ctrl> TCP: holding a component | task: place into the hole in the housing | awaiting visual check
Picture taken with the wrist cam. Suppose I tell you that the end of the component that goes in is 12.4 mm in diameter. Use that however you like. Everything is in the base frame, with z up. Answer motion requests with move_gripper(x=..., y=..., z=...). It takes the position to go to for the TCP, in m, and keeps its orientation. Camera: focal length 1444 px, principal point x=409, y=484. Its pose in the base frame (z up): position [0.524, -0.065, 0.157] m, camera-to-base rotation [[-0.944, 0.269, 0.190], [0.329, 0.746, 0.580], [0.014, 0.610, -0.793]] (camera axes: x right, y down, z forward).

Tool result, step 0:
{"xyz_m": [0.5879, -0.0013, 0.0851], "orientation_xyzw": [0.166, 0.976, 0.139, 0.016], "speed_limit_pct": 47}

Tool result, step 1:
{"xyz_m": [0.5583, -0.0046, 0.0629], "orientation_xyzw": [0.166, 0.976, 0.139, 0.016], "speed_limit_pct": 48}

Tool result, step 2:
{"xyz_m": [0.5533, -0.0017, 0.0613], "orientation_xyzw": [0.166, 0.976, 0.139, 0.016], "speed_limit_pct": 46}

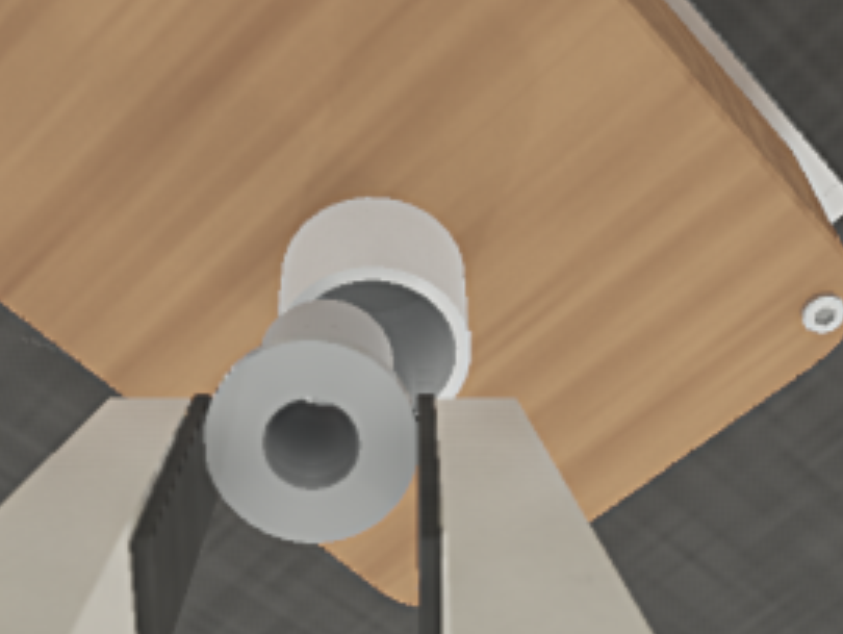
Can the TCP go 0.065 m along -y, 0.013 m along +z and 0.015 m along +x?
move_gripper(x=0.5683, y=-0.0667, z=0.0743)

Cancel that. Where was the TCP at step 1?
[0.5583, -0.0046, 0.0629]
